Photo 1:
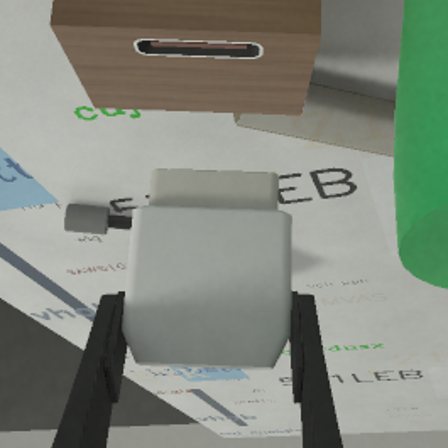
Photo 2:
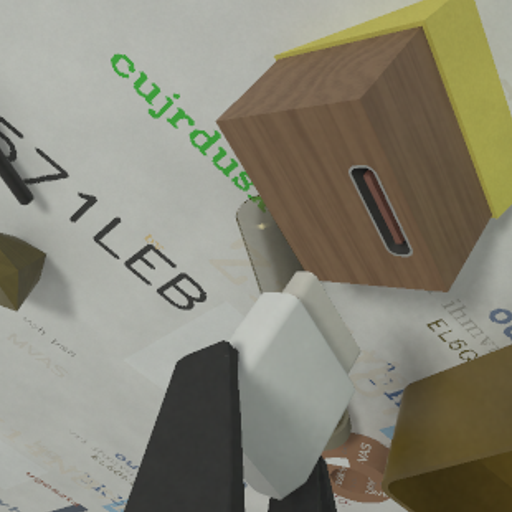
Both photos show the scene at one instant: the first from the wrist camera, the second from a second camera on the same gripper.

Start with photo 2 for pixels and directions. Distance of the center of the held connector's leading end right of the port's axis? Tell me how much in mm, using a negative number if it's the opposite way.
3.4
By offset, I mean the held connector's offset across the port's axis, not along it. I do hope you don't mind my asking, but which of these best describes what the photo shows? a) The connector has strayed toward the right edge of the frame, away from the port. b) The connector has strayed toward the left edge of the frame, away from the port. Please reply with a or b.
a
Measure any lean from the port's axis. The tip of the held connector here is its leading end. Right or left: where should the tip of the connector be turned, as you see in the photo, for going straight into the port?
right
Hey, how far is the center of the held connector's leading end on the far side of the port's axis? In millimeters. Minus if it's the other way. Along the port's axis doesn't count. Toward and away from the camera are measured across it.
3.7
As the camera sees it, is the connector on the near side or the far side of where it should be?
the far side
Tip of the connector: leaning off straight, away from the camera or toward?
Away
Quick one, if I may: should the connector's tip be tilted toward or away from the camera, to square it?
Toward
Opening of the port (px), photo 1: [198, 48]
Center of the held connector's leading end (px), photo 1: [215, 174]
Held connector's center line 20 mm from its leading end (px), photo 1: [210, 269]
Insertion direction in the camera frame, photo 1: [0.03, -0.95, 0.30]
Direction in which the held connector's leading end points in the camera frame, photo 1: [0.03, -0.94, 0.35]
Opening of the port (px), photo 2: [381, 212]
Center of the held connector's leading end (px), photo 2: [329, 313]
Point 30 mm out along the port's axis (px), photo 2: [318, 302]
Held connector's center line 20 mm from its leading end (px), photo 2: [285, 384]
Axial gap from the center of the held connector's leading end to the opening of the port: 28.8 mm
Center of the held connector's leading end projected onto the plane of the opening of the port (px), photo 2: [387, 228]
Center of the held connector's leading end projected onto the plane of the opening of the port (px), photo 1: [221, 50]
